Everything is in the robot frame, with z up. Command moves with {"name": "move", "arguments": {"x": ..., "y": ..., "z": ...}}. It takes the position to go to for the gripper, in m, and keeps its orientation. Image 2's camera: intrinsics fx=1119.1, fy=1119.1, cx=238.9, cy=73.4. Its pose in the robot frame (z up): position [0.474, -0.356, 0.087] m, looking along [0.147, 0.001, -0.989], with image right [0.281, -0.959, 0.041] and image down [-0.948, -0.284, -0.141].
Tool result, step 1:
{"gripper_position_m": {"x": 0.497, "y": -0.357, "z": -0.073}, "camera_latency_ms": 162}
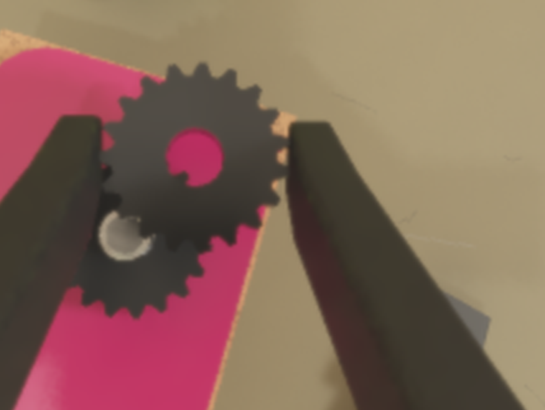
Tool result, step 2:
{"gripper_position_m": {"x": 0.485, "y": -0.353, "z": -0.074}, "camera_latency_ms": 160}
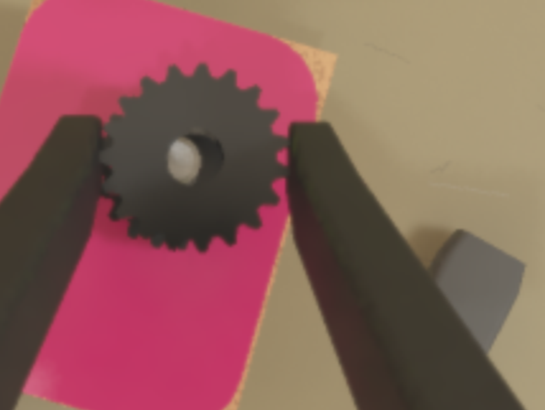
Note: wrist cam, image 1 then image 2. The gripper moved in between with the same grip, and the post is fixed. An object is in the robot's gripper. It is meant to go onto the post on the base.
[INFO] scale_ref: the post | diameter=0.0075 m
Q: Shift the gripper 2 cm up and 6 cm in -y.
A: {"name": "move", "arguments": {"x": 0.485, "y": -0.413, "z": -0.054}}
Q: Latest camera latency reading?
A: 160 ms
